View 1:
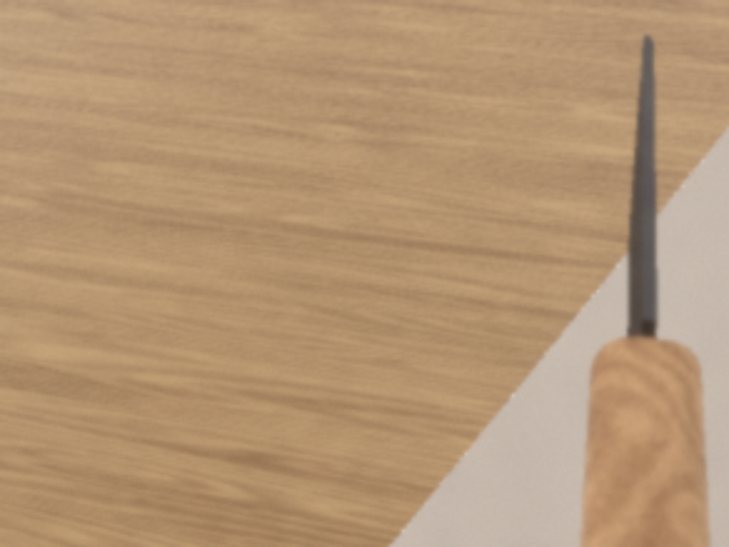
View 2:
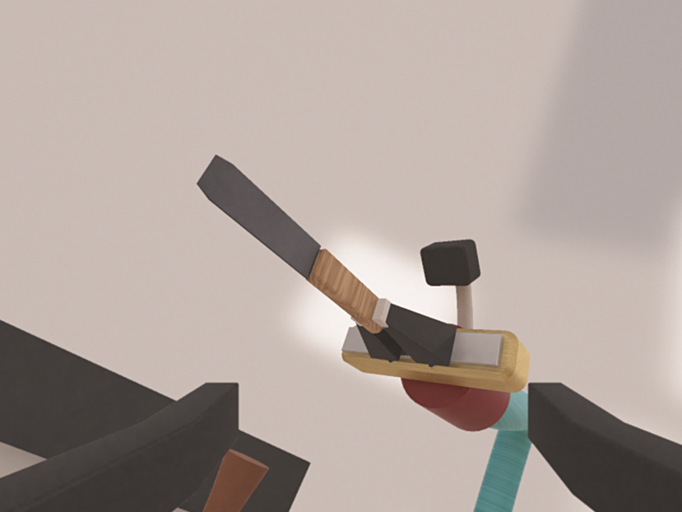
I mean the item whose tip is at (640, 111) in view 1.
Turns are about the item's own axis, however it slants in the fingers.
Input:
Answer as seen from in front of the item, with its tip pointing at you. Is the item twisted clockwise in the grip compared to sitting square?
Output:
no

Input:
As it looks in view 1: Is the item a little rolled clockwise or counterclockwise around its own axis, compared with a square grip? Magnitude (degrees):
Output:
clockwise, 4 degrees

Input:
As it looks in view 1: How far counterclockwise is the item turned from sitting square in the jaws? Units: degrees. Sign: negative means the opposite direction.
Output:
-4
